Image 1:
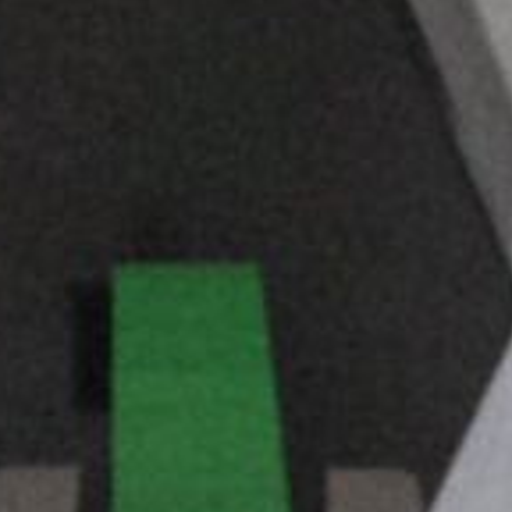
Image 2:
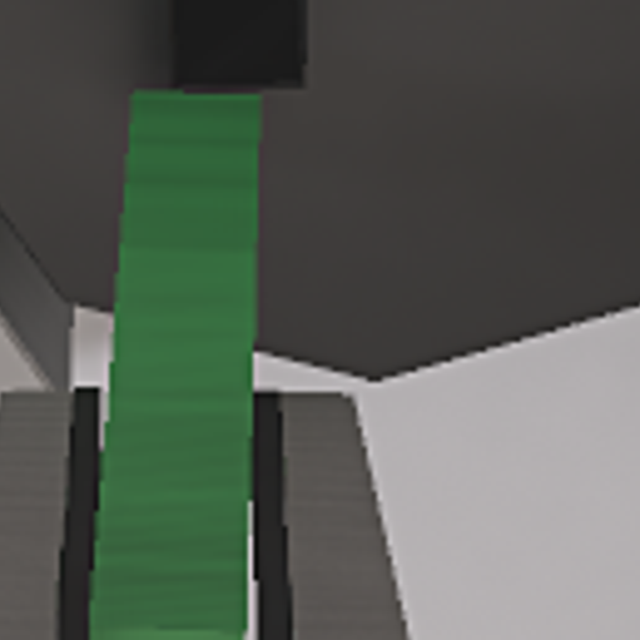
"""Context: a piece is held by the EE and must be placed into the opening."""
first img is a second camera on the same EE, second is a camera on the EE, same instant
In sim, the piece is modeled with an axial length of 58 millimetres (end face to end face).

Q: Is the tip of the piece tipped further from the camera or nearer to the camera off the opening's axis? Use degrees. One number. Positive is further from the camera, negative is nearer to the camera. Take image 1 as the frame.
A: -1
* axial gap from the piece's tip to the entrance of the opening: 7.9 mm
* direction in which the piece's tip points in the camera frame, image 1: [0.00, -0.44, 0.90]
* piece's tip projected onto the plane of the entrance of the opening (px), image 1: (187, 292)
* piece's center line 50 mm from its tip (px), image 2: (171, 589)

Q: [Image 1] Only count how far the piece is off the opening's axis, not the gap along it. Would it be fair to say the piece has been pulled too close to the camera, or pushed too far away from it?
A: pulled
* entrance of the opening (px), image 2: (238, 39)
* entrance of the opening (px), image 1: (141, 350)
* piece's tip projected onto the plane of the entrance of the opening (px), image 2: (195, 82)
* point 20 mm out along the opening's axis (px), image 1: (132, 458)
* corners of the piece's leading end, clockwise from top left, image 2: (132, 91), (260, 95), (256, 188), (134, 185)
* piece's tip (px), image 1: (185, 331)
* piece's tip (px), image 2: (195, 141)

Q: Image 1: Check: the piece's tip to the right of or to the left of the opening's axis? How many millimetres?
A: right, 3.5 mm
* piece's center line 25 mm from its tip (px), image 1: (194, 478)
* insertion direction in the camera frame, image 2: [0.02, -0.74, 0.67]
